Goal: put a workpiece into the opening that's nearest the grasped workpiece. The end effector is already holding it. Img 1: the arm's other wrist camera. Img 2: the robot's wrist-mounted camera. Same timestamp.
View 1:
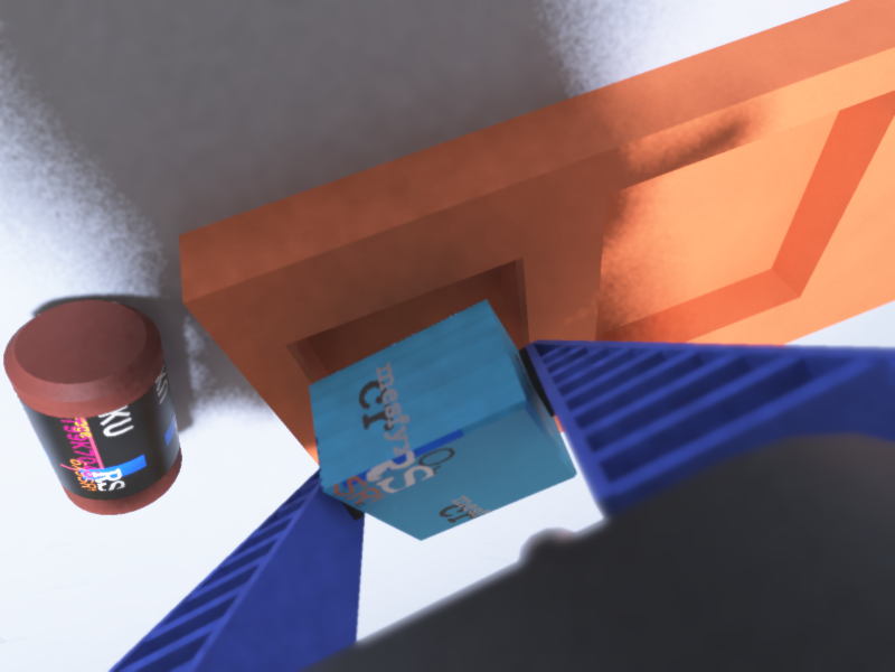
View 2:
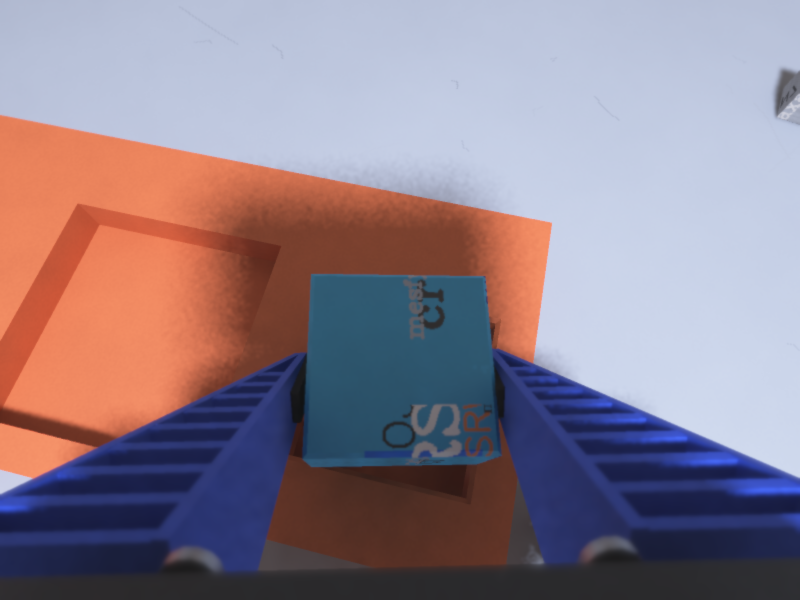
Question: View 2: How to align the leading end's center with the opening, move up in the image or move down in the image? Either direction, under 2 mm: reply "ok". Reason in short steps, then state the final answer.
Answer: Leading end at (393, 384), opening at (394, 384)
Gap along the axis ≈ 5.0 mm
Pushed straight in, it lands at (393, 389)
Its miss has a component of 4.9 px down in the image
Scale that way ≈ 3.93 px/mm
Offset = 4.9 / 3.93 = 1.2 mm
Final answer: ok
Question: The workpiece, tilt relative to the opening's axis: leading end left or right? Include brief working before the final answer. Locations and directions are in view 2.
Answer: Leading end at (393, 384)
20 mm back along its center line: (400, 363)
If it were straight, that would be at (392, 361)
The difference has a component of 7.7 px right
At about 4.86 px/mm, that's 7.7 / 4.86 = 1.6 mm
Its tail end leans asin(1.6 / 20) = 5° that way, so its leading end points left
Final answer: left
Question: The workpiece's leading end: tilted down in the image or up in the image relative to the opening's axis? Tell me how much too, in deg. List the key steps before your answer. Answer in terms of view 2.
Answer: Leading end at (393, 384)
20 mm back along its center line: (400, 363)
If it were straight, that would be at (392, 361)
The difference has a component of 1.6 px down in the image
At about 4.71 px/mm, that's 1.6 / 4.71 = 0.3 mm
Its tail end leans asin(0.3 / 20) = 1° that way, so its leading end points up in the image
Final answer: 1° up
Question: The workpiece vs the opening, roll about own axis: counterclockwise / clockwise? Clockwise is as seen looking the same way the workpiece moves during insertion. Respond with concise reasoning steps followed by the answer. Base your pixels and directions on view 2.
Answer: Across its leading end, its midline runs from (319, 384) to (466, 384)
Matched to the opening, that would run from (322, 366) to (465, 402)
So it's rolled about 14° counterclockwise
Final answer: counterclockwise
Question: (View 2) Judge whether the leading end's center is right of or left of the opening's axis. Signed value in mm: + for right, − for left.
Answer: -0.2
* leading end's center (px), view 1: (435, 383)
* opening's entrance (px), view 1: (429, 368)
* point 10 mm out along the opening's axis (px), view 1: (443, 405)
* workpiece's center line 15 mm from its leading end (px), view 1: (453, 446)
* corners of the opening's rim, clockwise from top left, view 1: (293, 346), (517, 263), (528, 385), (361, 450)
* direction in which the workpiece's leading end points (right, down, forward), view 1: [-0.25, -0.76, 0.60]
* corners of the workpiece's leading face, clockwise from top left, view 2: (321, 314), (461, 315), (472, 460), (316, 463)
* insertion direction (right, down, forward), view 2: [0.00, 0.39, 0.92]
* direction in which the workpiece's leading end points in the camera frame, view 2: [-0.08, 0.37, 0.93]
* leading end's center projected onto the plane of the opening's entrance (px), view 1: (428, 365)
